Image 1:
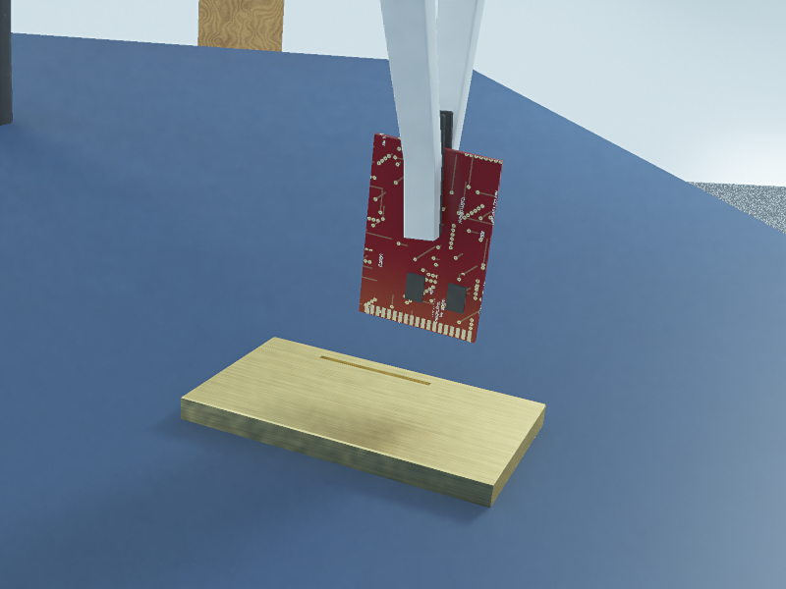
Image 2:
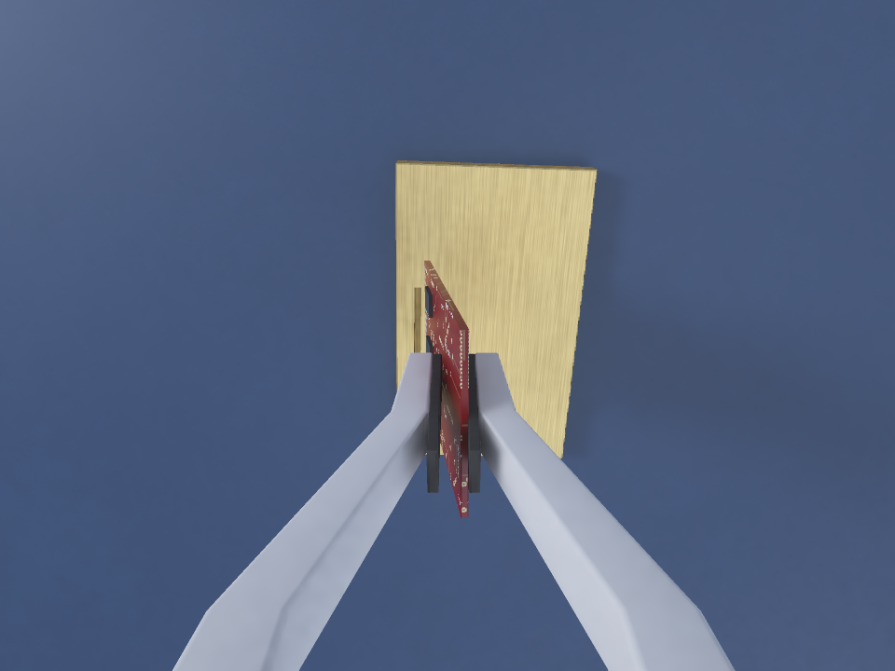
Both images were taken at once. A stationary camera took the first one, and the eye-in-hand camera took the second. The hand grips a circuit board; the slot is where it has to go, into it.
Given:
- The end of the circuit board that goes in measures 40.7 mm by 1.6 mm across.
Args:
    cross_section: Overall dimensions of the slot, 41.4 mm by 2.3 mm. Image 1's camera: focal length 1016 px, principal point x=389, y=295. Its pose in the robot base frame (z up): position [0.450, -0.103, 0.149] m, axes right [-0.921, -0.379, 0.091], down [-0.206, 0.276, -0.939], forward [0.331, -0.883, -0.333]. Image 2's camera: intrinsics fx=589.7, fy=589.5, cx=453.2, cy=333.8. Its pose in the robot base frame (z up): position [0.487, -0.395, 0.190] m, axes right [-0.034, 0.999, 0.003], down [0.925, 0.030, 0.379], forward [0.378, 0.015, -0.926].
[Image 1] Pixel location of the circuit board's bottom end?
x=416, y=326
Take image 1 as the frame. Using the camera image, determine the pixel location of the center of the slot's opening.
x=374, y=370
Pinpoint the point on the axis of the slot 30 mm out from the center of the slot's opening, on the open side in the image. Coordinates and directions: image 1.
x=381, y=288
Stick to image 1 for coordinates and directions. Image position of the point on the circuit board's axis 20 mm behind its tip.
x=422, y=272
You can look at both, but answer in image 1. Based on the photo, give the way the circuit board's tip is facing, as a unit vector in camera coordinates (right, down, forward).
[-0.09, 0.87, 0.48]
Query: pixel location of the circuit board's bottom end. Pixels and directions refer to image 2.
x=428, y=328
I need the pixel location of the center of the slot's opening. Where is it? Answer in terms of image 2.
x=417, y=346
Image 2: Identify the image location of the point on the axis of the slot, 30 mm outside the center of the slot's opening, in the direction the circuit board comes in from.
x=411, y=387
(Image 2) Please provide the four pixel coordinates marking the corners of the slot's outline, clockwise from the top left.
x=414, y=287, x=421, y=287, x=420, y=400, x=413, y=400
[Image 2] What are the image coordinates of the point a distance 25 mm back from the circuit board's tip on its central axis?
x=439, y=359
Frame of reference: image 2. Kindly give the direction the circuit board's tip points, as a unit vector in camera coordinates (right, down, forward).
[-0.15, -0.32, 0.93]
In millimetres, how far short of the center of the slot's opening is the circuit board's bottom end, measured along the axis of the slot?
21 mm
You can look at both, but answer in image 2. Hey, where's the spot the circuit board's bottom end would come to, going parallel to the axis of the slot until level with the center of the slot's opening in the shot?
x=430, y=304
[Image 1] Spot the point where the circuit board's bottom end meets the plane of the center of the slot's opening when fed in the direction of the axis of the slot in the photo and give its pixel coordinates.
x=410, y=384
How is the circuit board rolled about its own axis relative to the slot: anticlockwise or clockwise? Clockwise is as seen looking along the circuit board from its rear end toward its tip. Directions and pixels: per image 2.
Anticlockwise
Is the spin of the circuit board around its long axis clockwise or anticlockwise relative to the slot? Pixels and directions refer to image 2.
Anticlockwise
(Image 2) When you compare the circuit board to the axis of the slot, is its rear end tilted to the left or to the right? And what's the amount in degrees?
8° right
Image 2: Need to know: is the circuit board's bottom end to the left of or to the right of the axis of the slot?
Right
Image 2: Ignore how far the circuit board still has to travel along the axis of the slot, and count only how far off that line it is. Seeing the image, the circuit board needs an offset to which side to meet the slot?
The left
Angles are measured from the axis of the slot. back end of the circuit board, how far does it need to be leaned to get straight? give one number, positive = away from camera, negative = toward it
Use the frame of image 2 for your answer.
+4°
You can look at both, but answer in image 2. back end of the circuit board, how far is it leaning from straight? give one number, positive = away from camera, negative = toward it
-4°
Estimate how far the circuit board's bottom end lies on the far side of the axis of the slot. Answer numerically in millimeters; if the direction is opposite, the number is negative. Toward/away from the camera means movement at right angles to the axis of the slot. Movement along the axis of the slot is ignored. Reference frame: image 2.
-15
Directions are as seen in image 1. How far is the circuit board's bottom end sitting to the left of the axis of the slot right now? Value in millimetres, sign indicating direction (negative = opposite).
-13
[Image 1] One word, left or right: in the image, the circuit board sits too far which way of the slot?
right
